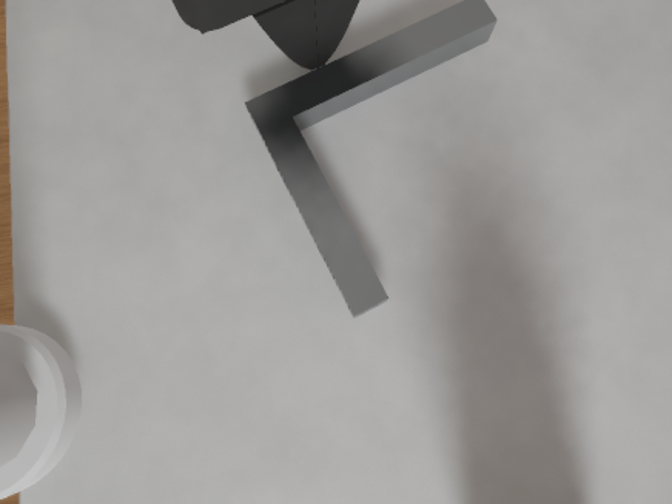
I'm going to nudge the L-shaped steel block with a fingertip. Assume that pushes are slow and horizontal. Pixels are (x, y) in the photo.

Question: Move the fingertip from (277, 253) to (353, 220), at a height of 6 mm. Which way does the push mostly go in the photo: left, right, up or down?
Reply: right

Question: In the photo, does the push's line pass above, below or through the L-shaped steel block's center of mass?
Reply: Below it

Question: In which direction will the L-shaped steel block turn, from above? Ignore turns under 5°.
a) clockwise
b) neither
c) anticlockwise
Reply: c
